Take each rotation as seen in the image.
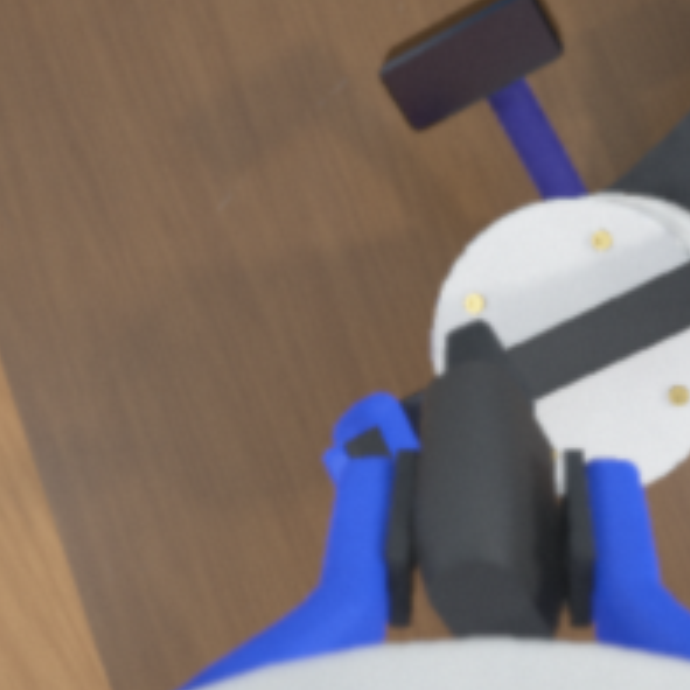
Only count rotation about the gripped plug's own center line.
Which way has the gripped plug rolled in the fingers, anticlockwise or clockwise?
Anticlockwise

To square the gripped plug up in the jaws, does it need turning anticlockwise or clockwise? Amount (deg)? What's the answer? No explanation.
Clockwise, 27 degrees
